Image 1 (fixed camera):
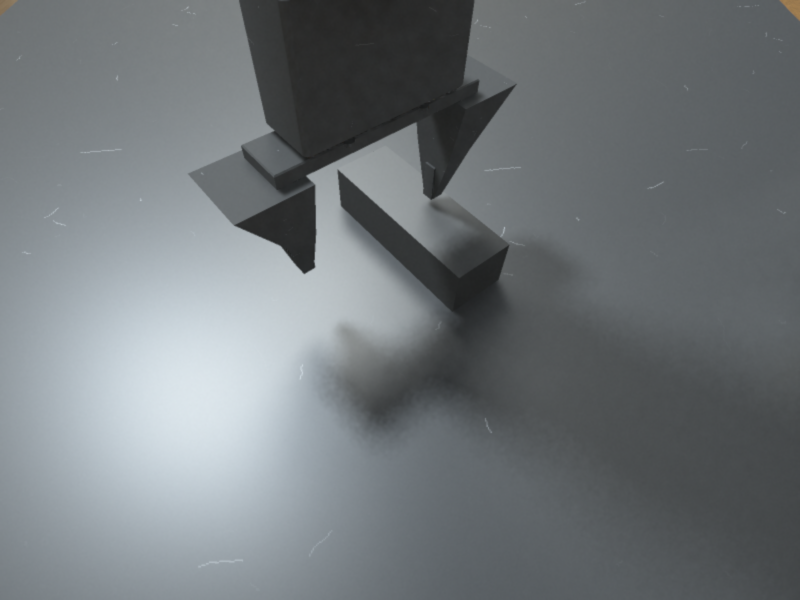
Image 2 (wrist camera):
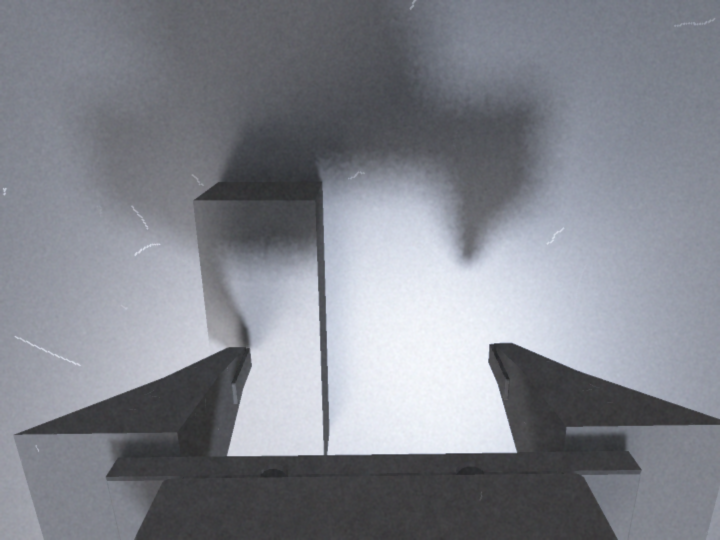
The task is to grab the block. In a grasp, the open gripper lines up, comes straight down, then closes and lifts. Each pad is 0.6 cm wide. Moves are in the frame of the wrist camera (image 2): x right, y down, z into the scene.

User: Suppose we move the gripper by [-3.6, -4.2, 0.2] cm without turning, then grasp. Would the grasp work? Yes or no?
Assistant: Yes

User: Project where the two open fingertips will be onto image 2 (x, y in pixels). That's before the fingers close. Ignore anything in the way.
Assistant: [128, 212] and [361, 208]

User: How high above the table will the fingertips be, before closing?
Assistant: 1.6 cm
